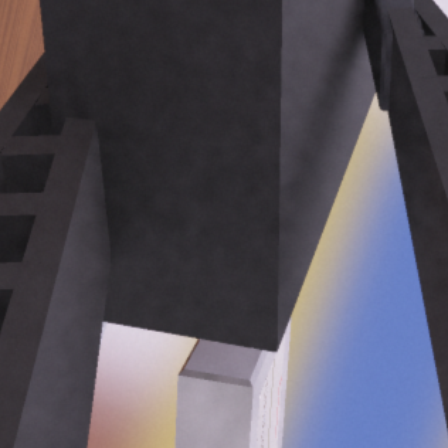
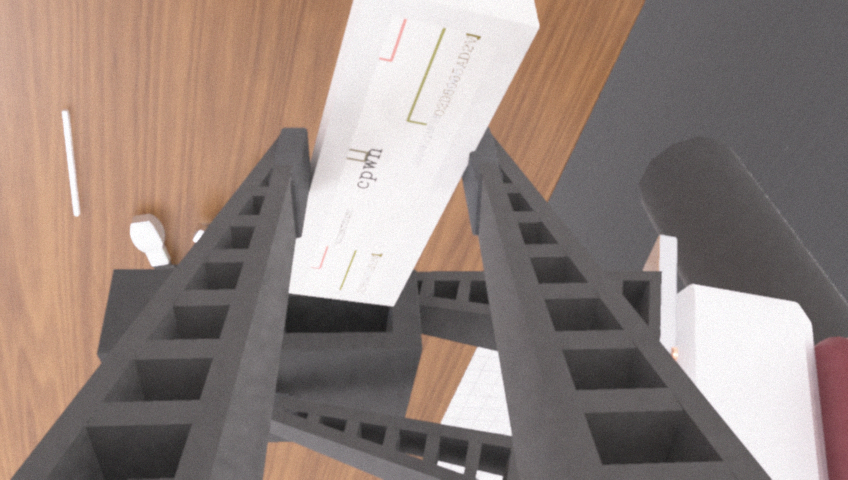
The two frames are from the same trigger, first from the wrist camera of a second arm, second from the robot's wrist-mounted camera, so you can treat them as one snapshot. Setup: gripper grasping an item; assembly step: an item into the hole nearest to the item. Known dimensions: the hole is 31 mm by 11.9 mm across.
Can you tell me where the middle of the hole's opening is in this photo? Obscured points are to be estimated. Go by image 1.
(240, 235)
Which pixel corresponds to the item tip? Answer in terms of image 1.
(240, 325)
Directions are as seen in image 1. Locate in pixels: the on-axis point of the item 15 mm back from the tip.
(235, 412)
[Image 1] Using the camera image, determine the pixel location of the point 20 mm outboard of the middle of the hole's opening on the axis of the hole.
(241, 345)
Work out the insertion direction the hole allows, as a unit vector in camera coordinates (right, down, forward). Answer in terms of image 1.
[0.01, -0.89, -0.46]
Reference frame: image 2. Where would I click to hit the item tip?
(338, 283)
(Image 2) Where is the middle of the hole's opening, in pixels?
(338, 314)
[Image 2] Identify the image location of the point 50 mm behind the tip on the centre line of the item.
(386, 160)
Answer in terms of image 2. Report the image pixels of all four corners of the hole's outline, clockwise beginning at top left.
(283, 296), (391, 295), (393, 332), (281, 333)
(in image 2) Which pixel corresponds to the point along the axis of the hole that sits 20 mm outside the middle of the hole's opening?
(339, 276)
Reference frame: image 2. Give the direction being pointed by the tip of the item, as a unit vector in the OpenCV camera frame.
[-0.29, 0.57, 0.77]
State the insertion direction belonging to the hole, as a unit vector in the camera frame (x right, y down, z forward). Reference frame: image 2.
[-0.12, 0.58, 0.81]
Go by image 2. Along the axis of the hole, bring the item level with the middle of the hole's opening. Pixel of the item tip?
(337, 313)
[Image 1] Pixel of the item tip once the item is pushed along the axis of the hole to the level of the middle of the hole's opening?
(240, 233)
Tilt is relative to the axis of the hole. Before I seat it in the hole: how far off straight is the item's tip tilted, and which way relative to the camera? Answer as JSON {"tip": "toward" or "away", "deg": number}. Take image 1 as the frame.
{"tip": "away", "deg": 10}
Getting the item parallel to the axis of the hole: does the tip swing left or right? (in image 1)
left
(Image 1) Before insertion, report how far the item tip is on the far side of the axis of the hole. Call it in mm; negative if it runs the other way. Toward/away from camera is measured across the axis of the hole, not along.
0
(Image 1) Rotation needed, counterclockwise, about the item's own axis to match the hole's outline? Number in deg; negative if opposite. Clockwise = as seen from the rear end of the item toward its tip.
2
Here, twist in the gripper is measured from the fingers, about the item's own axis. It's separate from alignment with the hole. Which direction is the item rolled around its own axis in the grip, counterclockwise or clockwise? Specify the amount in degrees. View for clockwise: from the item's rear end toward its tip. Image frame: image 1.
0 degrees
